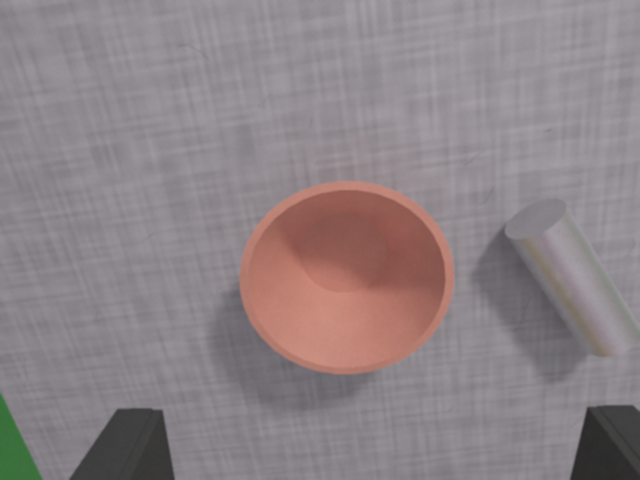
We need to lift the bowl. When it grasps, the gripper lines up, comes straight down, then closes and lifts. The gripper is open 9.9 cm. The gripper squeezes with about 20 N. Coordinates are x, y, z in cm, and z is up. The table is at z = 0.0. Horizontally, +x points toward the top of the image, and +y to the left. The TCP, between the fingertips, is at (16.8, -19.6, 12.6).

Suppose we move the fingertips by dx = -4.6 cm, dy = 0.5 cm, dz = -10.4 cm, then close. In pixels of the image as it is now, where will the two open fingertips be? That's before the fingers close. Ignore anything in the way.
(238, 354) and (439, 352)

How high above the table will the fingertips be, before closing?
2.2 cm

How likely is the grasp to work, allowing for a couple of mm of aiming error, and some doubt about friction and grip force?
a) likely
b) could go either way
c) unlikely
c
